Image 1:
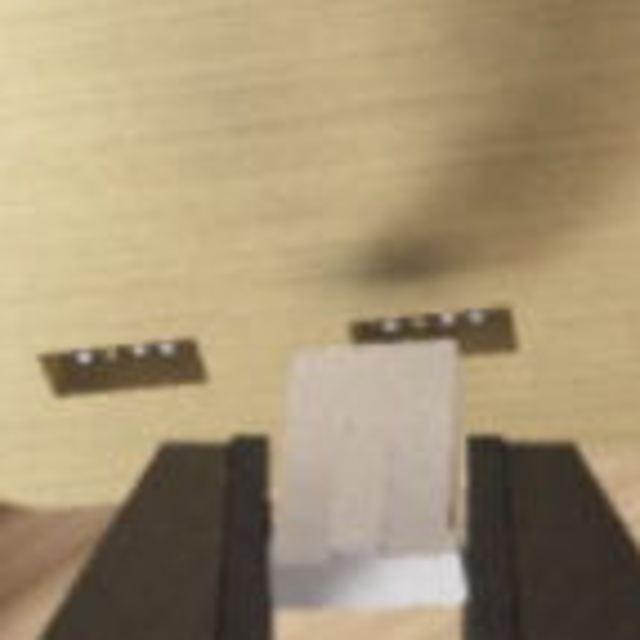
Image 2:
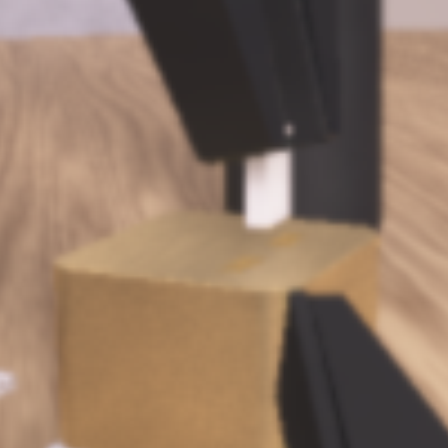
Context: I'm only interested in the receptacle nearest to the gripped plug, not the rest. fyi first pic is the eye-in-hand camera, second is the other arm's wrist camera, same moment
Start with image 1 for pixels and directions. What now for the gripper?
Swing the gripped plug's back end 2 degrees right, pivoting on its tip. Shift the gripped plug 3.7 mm right and 2.0 mm away from the camera. Then push it straight in.
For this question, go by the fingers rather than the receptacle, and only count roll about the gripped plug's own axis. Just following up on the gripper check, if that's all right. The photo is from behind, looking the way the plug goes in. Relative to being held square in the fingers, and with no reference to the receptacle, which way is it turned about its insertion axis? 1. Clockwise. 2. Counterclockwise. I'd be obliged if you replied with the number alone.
2
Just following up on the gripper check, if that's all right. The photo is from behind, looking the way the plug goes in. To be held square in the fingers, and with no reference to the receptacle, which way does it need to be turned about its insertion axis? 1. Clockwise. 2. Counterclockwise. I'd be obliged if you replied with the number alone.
1
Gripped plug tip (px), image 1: (378, 364)
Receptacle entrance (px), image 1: (433, 337)
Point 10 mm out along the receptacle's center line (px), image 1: (433, 450)
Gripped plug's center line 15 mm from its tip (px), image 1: (367, 541)
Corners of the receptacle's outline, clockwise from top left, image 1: (345, 322), (511, 305), (519, 352), (357, 368)
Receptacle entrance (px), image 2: (286, 239)
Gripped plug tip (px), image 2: (268, 221)
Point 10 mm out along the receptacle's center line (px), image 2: (287, 190)
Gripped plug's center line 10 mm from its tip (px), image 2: (267, 171)
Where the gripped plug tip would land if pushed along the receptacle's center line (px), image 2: (268, 242)
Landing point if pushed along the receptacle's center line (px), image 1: (379, 317)
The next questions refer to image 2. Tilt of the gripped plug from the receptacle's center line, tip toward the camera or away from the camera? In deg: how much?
Away, 2 degrees
